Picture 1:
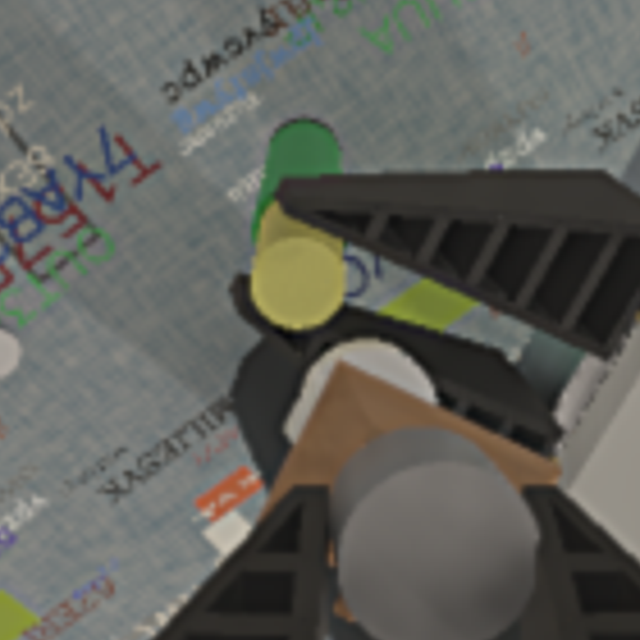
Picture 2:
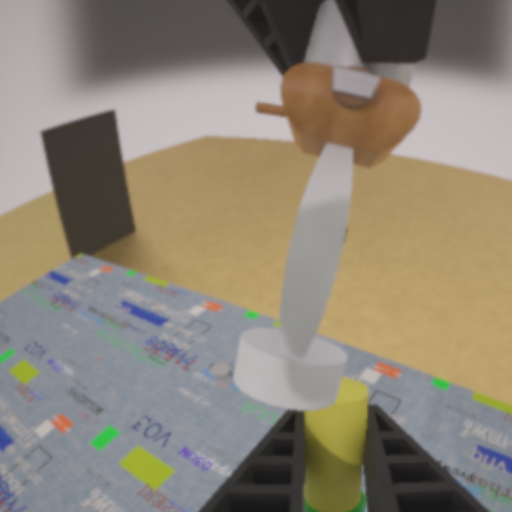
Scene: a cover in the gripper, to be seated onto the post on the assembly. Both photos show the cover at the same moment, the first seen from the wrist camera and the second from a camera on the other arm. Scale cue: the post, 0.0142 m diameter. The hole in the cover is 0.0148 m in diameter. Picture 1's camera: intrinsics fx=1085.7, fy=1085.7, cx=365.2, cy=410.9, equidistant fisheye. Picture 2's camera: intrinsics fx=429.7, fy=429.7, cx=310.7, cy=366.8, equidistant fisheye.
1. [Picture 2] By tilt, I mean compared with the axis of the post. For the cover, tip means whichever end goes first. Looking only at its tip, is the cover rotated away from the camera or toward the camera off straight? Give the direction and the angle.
Toward the camera, 3°
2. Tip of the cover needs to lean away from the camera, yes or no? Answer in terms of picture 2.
Yes
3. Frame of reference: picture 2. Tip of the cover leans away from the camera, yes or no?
No
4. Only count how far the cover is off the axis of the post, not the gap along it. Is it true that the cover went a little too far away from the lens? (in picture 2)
No
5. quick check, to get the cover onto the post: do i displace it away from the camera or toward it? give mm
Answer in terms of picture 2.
away from the camera, 16.1 mm
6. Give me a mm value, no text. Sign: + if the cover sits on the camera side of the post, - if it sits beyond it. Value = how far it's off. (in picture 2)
16.1
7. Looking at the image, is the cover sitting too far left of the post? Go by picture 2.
Yes
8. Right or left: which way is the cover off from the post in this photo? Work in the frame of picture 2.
It's off to the left.
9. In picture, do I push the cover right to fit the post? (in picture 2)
Yes
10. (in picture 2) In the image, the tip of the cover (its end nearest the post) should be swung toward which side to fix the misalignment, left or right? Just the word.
right
